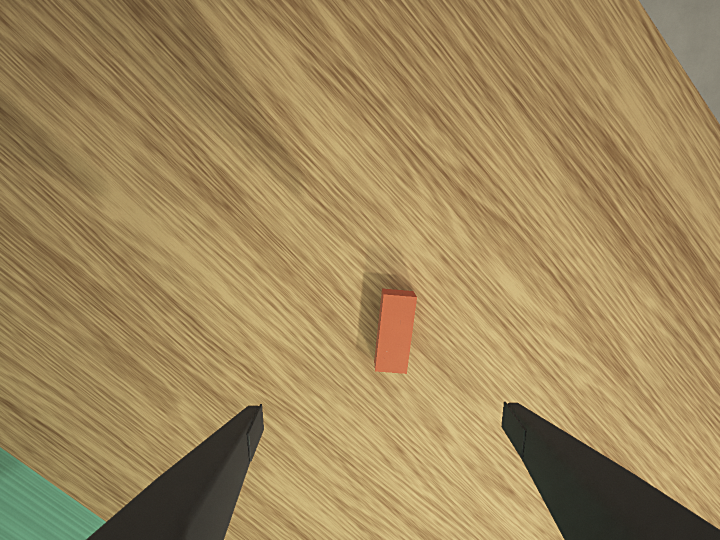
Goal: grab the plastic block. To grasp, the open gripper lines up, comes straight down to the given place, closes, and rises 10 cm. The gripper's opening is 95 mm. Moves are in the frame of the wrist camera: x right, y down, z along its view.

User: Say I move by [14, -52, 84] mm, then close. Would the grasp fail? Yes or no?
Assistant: Yes
